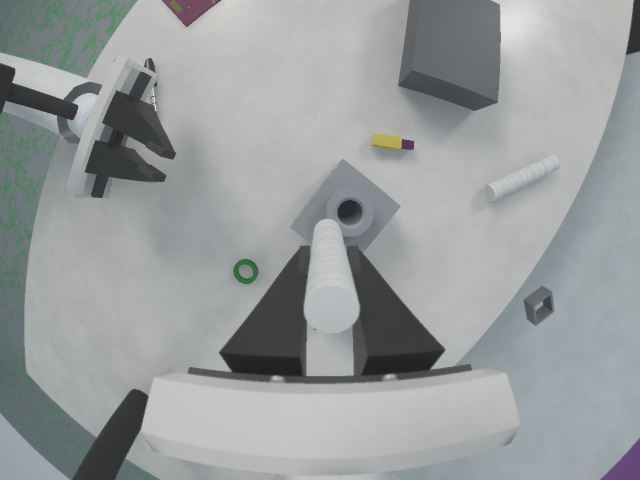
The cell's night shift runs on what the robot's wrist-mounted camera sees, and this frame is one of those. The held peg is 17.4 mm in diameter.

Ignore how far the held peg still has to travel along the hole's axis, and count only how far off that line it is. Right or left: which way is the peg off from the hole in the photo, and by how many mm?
Left, 16.3 mm
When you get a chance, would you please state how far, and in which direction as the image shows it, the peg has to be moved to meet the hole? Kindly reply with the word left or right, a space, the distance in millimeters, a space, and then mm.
right 16.3 mm
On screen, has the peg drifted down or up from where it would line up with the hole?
Down
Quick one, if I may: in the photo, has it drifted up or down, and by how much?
Down, 10.5 mm
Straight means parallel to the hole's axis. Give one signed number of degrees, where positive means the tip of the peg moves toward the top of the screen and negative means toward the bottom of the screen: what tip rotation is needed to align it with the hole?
-3
